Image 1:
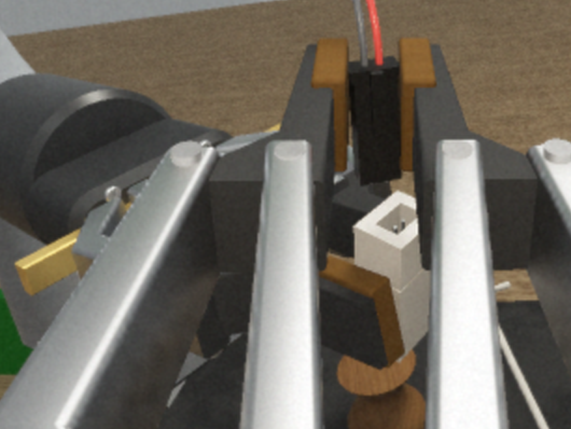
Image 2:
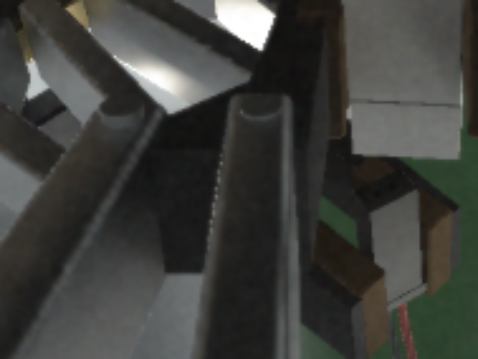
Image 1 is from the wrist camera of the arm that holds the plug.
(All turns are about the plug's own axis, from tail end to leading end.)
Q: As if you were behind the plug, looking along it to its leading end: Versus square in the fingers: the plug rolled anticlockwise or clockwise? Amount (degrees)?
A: anticlockwise, 15 deg

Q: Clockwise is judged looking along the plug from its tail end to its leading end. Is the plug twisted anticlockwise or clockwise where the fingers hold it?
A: anticlockwise
